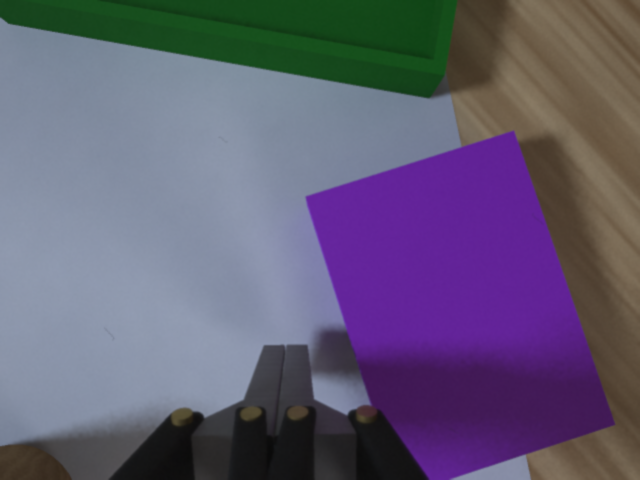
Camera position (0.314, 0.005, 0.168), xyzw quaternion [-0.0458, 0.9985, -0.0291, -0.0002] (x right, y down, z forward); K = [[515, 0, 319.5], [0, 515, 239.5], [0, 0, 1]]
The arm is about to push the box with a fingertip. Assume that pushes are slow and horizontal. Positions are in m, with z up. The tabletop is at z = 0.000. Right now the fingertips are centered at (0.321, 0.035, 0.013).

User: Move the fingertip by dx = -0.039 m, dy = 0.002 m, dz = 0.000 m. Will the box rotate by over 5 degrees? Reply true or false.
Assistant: true
